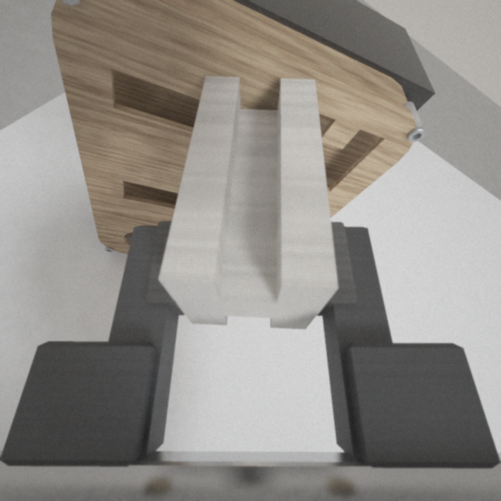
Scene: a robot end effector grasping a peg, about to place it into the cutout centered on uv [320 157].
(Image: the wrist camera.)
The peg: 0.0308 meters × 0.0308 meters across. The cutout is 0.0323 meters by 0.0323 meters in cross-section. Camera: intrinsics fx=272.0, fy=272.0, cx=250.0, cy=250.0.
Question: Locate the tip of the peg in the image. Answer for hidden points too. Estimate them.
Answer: (258, 126)
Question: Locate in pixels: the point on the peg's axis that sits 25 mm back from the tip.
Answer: (255, 183)
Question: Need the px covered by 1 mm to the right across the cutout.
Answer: 2.7
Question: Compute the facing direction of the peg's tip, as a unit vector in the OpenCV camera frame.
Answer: [0.05, -0.87, 0.48]
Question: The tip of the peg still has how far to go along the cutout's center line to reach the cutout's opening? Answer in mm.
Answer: 2.7 mm
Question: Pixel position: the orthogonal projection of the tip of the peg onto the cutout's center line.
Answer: (321, 163)
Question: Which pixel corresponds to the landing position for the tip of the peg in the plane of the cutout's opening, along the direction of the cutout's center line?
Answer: (258, 120)
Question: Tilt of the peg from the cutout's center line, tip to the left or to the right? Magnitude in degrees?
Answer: Right, 2 degrees
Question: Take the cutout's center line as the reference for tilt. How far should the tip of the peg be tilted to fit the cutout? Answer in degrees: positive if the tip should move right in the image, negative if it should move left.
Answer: -2°
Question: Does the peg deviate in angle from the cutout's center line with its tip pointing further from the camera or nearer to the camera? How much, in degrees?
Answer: Further, 3 degrees
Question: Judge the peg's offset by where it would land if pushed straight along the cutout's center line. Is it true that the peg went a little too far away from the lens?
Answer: No
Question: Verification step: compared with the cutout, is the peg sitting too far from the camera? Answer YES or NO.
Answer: NO
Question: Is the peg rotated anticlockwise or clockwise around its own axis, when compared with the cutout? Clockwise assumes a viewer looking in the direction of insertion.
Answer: Anticlockwise
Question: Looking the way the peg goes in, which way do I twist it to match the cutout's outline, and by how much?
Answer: Clockwise, 21°
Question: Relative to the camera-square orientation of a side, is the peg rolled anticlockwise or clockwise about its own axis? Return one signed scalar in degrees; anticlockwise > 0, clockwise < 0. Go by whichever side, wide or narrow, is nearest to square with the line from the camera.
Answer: +1
